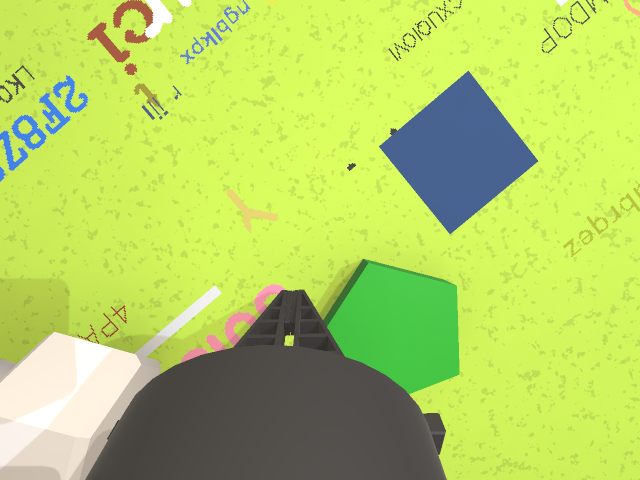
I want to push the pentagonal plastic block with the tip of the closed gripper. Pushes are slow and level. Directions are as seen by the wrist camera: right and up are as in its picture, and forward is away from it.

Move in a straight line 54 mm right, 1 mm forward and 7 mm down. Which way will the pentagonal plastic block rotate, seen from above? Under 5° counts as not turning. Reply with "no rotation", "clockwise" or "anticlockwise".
clockwise
